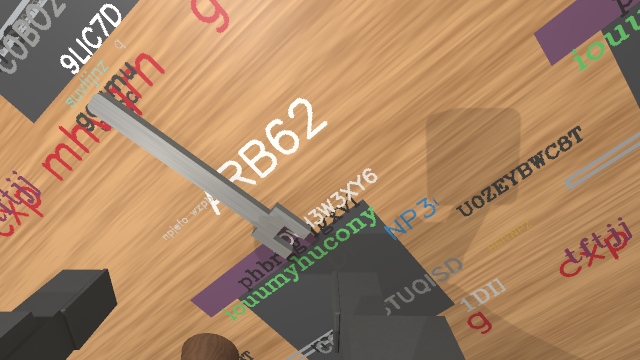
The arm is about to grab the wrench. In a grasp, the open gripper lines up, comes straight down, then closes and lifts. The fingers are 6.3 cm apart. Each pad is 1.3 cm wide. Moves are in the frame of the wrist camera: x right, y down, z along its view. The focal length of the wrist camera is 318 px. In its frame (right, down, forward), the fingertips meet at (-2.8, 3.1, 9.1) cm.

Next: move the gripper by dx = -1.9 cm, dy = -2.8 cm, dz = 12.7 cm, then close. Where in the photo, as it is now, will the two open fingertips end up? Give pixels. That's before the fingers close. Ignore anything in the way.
(205, 183) and (297, 184)

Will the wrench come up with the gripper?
No
